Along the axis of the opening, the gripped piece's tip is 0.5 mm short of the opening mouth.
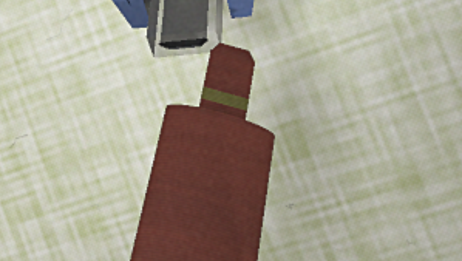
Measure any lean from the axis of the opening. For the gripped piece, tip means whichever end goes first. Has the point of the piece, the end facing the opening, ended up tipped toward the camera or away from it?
Toward the camera
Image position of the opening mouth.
(183, 44)
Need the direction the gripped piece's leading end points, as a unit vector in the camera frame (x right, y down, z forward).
[0.26, -0.74, 0.62]
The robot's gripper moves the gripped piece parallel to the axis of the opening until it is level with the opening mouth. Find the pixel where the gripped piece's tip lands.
(234, 45)
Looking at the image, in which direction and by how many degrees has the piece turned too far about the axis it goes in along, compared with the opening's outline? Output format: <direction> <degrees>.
clockwise 24
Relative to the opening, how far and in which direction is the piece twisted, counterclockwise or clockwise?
It's twisted 24° clockwise.
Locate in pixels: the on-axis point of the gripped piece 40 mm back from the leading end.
(196, 247)
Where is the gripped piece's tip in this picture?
(234, 47)
